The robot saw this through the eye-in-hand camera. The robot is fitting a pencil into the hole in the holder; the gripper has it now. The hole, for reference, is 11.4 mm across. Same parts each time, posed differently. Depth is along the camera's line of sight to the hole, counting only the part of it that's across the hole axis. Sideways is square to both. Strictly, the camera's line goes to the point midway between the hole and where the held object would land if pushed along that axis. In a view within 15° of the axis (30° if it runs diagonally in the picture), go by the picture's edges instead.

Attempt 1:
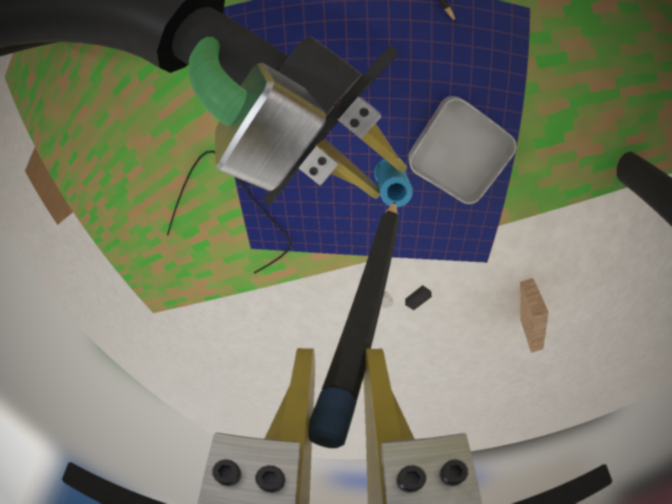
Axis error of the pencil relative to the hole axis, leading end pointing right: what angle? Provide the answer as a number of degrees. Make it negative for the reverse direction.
+11
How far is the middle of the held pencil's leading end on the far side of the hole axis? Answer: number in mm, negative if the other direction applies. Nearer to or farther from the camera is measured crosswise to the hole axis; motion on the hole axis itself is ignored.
+4.2

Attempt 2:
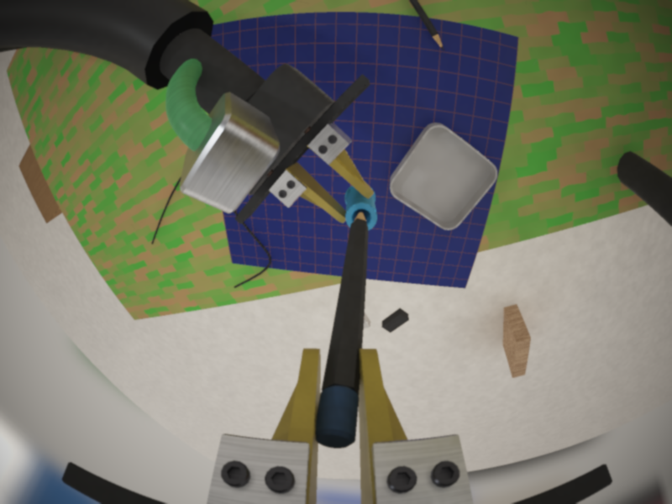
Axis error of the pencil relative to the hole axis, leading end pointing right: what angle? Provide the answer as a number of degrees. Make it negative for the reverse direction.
+3
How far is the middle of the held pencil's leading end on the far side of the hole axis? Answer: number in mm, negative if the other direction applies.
-4.5

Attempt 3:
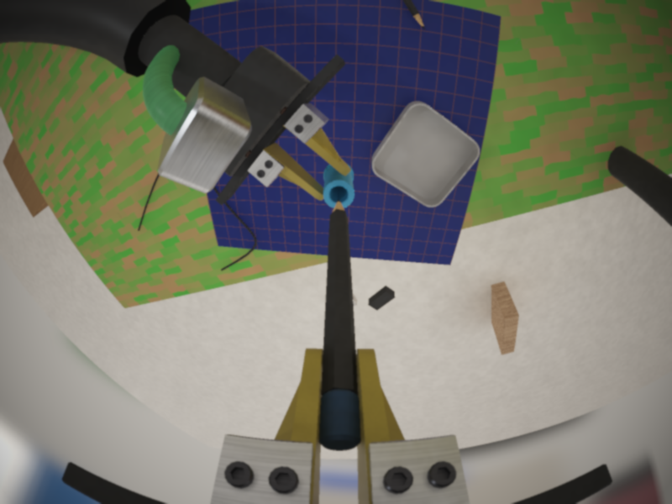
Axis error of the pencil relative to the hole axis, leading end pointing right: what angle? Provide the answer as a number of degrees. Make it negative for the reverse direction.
0
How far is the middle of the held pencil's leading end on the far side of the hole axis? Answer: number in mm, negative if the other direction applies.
0.0

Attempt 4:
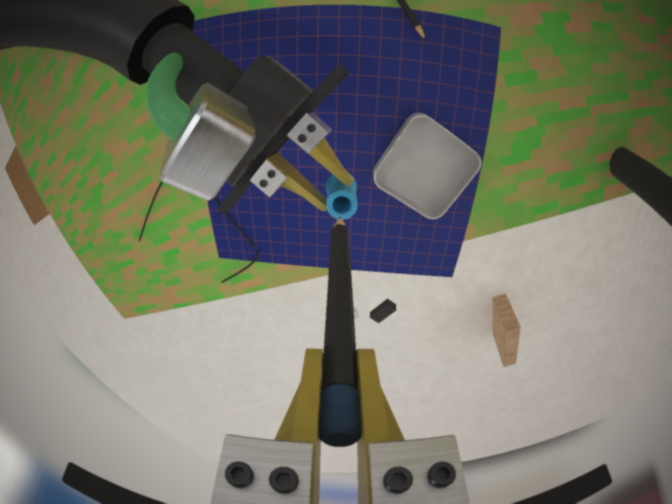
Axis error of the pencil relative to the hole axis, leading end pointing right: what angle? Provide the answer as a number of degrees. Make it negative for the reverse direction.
0
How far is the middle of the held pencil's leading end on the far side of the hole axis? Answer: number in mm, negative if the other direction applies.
+6.0

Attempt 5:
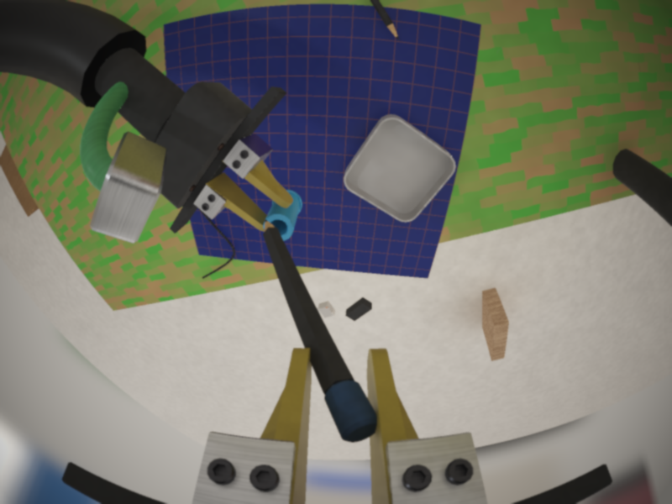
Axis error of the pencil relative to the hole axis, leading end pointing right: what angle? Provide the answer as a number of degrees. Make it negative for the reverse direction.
-16
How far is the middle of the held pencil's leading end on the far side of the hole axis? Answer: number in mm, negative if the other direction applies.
-5.2
